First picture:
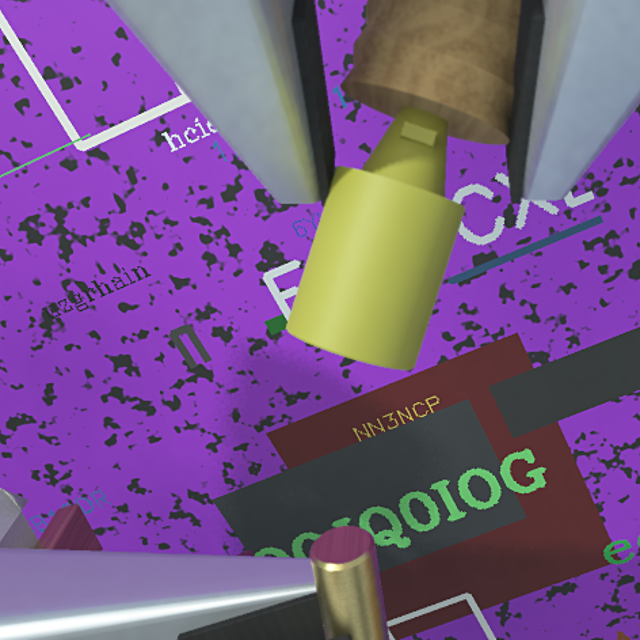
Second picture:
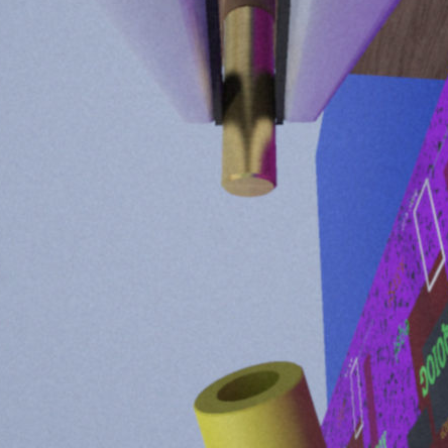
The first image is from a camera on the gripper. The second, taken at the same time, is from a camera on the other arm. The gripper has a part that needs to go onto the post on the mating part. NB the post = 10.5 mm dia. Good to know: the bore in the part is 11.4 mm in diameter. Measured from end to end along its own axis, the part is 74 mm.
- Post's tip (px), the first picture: (341, 544)
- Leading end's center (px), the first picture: (350, 348)
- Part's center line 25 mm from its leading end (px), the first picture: (402, 185)
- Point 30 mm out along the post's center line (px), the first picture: (313, 378)
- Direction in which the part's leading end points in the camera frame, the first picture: [-0.31, 0.95, 0.00]
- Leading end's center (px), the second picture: (248, 385)
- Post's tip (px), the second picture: (249, 187)
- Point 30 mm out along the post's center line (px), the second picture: (249, 354)
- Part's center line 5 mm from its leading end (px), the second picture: (256, 413)
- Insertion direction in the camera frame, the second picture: [0.00, -0.90, 0.43]
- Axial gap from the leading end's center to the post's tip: 34.2 mm
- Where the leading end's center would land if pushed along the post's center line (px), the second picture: (248, 199)
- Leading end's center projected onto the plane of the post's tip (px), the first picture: (379, 540)
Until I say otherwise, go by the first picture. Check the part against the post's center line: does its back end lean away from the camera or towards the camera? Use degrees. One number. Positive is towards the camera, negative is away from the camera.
-15
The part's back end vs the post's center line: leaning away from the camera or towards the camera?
Away
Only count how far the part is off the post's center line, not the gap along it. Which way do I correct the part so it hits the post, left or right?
left
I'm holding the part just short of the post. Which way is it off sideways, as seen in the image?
Right.
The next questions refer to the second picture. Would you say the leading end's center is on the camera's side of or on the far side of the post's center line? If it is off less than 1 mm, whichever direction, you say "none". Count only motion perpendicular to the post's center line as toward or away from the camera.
Far side
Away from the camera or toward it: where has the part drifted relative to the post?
Away from it
